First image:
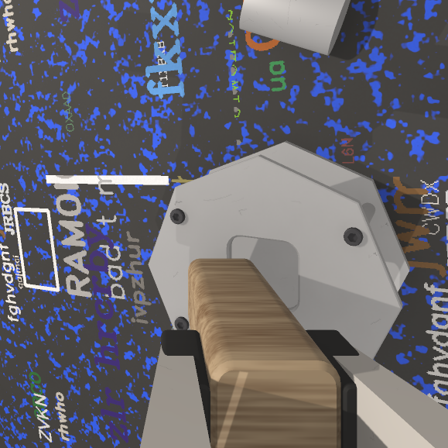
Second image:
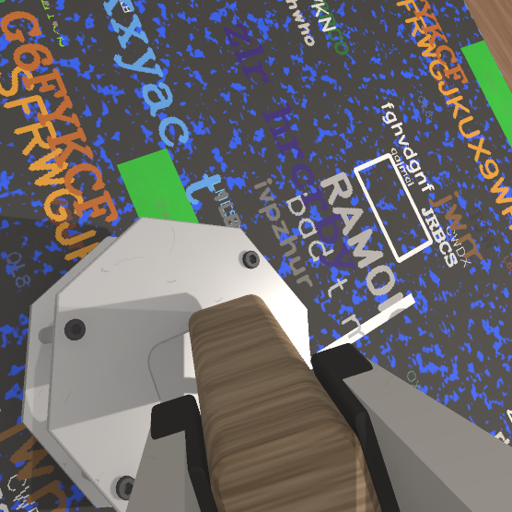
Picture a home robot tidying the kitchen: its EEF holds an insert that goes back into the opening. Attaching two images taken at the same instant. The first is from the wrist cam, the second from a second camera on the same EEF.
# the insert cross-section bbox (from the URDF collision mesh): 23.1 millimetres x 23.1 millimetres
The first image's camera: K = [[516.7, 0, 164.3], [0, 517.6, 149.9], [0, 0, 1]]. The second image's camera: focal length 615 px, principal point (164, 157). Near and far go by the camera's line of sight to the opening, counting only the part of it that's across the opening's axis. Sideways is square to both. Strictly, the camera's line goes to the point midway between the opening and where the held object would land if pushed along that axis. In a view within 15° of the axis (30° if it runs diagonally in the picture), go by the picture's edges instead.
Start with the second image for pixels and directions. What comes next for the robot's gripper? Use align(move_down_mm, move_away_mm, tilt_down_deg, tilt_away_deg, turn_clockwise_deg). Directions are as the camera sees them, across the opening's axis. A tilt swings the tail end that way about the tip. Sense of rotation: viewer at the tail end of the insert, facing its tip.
align(9.7, -9.8, -18, 25, 0)
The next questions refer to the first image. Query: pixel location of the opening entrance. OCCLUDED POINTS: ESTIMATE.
(262, 274)
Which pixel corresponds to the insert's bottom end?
(221, 291)
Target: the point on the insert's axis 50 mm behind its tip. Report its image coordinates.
(243, 346)
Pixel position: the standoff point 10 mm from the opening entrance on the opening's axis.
(252, 285)
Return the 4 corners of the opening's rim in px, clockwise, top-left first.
(228, 235), (297, 244), (297, 314), (229, 301)
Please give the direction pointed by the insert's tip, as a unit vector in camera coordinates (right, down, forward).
[0.00, 0.00, 1.00]
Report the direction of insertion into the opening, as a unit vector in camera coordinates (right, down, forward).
[0.48, -0.16, 0.86]
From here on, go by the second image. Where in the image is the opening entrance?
(196, 376)
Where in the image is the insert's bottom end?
(234, 339)
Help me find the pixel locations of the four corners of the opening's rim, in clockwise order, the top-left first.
(145, 351), (215, 320), (244, 400), (175, 438)
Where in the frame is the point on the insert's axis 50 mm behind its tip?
(261, 410)
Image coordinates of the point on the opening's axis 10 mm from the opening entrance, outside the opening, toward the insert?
(212, 377)
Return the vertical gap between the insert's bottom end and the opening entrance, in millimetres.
6 mm
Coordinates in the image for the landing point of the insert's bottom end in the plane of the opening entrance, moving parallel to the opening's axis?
(223, 340)
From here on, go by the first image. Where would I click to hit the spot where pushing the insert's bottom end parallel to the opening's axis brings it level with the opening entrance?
(228, 284)
